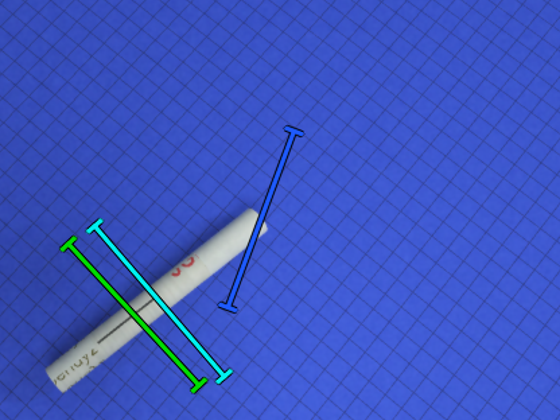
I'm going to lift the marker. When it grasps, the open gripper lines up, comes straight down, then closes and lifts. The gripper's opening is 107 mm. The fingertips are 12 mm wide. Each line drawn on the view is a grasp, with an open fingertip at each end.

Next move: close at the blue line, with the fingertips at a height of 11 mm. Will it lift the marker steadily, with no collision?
No
